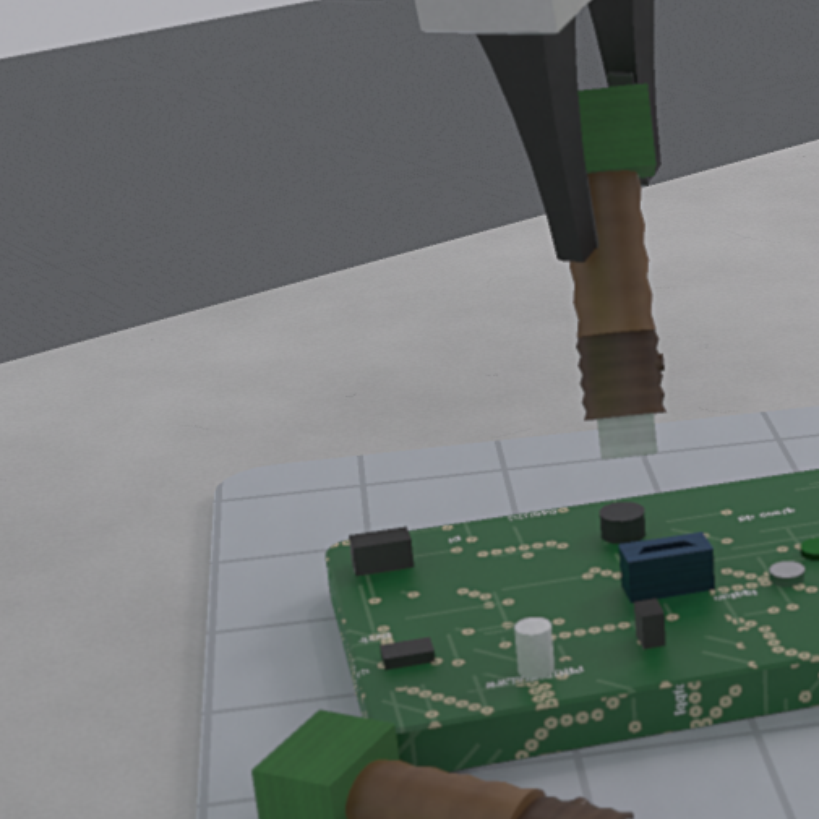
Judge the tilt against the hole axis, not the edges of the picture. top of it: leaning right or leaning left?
left
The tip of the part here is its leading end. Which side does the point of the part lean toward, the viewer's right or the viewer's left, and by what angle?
The viewer's right, 2.8°
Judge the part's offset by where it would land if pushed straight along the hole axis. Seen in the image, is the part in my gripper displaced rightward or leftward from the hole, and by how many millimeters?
Leftward, 4.7 mm
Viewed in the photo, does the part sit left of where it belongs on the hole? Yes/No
Yes
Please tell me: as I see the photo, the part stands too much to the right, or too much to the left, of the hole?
Too much to the left
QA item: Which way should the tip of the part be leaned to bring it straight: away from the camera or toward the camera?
The tip should be leaned 24.4° away from the camera.
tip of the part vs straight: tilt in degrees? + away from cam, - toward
-24.4°
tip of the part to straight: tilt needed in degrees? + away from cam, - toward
+24.4°
